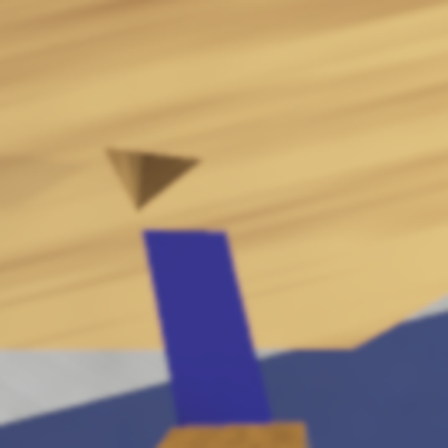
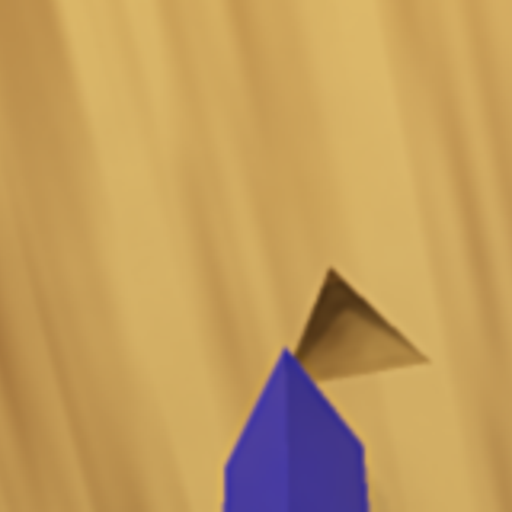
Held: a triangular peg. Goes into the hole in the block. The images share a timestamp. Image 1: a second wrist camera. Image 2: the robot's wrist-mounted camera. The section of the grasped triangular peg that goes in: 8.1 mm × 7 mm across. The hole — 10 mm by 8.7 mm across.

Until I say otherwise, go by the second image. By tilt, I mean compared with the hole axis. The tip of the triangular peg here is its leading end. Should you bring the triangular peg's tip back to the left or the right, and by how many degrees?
The right, 5°
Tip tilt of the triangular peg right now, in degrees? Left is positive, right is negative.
+5°
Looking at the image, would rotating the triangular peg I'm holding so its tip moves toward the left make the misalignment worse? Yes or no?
Yes
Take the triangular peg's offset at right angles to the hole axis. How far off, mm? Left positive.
2.8 mm
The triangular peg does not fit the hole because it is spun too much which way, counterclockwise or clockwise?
clockwise
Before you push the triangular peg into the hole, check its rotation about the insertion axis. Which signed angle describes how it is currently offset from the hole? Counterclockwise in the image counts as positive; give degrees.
-6°
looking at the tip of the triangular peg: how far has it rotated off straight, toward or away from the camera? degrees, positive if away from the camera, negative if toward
+11°
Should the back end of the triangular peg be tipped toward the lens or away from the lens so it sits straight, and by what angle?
Away from the lens, 11°
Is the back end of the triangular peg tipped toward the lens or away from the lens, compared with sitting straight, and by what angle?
Toward the lens, 11°
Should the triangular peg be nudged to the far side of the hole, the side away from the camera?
Yes
